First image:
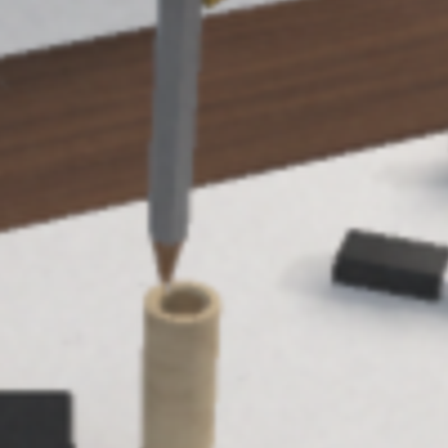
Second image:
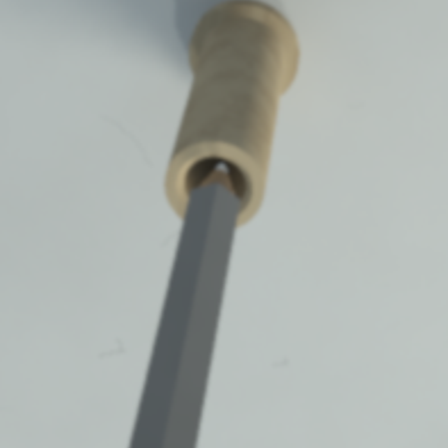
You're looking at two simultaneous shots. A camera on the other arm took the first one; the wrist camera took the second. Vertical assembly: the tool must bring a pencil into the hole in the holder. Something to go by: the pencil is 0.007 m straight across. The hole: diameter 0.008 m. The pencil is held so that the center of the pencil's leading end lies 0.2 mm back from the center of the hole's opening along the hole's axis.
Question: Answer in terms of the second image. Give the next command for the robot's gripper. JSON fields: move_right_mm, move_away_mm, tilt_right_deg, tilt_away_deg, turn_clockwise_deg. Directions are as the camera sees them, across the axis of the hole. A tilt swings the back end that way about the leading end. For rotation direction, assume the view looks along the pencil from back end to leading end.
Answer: {"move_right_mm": -0.3, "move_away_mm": 3.2, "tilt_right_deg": 0, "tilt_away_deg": -1, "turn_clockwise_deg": 0}
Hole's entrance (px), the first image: [182, 300]
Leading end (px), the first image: [164, 294]
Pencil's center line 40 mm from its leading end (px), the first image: [176, 71]
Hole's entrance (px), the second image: [214, 187]
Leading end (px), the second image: [221, 166]
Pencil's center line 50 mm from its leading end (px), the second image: [176, 385]
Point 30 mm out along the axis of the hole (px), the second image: [188, 303]
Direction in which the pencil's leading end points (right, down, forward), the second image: [-0.02, -0.50, 0.86]
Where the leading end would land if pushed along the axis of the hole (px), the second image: [222, 165]
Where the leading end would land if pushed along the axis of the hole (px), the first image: [164, 295]
